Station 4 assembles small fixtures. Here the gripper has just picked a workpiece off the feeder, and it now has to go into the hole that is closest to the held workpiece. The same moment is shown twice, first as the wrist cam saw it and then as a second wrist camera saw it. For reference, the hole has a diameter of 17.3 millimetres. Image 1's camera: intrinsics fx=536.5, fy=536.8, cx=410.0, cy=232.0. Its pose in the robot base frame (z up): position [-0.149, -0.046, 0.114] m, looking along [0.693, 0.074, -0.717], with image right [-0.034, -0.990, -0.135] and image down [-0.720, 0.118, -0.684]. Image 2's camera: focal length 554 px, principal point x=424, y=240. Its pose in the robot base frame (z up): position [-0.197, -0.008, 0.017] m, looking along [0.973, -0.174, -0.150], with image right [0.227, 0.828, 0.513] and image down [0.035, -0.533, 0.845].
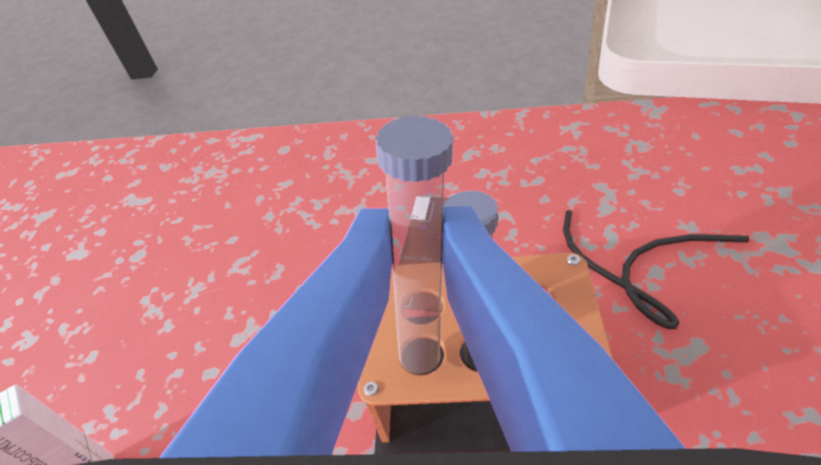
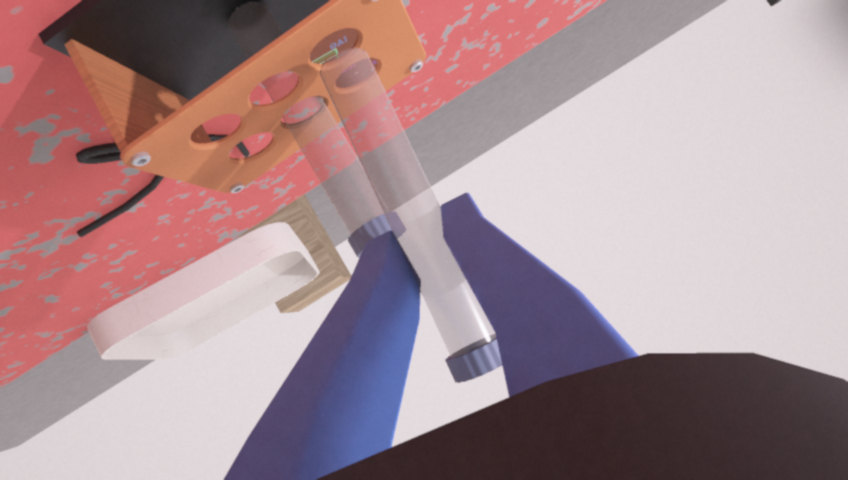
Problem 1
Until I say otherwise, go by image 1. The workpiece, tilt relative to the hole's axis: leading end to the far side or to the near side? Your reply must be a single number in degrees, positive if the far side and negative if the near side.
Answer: -1
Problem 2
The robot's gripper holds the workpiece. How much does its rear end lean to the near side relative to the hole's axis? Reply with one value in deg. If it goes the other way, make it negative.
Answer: -1
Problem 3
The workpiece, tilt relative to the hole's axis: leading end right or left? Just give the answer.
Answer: Left
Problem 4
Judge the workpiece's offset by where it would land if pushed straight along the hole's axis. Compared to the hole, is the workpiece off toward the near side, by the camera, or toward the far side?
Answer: Toward the near side, 5.4 mm.
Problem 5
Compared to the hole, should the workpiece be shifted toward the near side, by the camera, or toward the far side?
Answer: Toward the far side, 5.4 mm.
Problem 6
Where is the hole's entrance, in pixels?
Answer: x=422, y=354
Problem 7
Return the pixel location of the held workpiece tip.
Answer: x=419, y=356
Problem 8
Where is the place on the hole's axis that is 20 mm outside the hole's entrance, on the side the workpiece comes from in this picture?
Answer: x=416, y=326
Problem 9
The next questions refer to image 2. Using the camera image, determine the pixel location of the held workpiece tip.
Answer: x=342, y=61
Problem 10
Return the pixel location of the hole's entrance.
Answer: x=335, y=50
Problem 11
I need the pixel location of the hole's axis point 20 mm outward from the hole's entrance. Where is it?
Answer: x=367, y=101
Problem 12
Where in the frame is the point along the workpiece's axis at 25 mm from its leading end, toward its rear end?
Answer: x=376, y=135
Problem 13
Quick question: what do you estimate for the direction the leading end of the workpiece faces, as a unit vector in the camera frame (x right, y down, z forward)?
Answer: [-0.42, -0.90, 0.10]
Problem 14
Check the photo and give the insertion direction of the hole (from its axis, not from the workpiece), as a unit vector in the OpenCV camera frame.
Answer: [-0.51, -0.85, 0.15]
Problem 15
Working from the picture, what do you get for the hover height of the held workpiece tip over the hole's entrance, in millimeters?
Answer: 7.5
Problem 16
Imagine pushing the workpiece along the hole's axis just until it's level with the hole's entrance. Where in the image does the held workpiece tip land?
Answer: x=330, y=42
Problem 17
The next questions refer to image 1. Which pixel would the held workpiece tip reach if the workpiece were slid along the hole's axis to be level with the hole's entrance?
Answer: x=421, y=366
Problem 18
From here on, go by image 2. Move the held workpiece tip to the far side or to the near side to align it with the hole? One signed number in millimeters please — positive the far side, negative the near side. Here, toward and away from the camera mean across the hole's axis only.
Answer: 5.6
